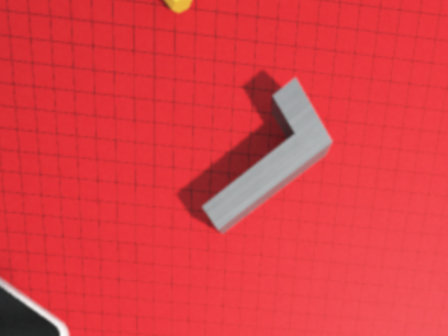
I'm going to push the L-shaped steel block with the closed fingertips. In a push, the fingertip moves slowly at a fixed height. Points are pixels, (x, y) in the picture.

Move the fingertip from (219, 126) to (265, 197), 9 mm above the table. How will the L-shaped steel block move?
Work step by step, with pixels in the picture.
In the picture, it goes mostly down.
The center of mass is at (272, 166).
The push's line passes left of the center of mass.
Pushing down, left of the center of mass, turns it counterclockwise.
Answer: It slides, and turns counterclockwise by about 30° (seen from above).
